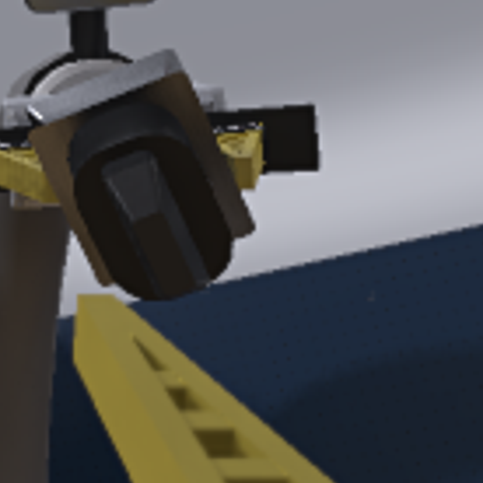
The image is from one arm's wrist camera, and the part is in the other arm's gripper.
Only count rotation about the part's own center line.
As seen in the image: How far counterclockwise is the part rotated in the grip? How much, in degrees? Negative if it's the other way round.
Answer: 19.2

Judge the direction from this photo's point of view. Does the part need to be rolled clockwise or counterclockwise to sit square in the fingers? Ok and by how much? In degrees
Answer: 19.2° clockwise

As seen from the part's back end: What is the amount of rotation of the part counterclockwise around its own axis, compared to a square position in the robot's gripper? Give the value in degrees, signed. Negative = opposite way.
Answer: -19.2
